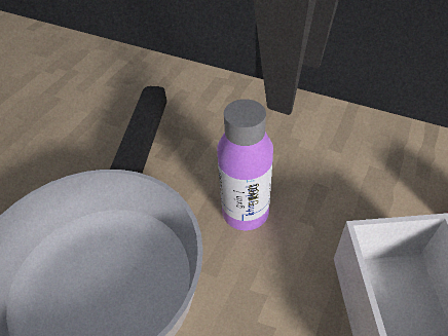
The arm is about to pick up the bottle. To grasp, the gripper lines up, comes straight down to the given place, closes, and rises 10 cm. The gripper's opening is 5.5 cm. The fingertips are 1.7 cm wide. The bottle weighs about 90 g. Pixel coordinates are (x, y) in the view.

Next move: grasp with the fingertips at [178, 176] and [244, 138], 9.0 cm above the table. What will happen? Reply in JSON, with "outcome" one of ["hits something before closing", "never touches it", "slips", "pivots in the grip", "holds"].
{"outcome": "hits something before closing"}
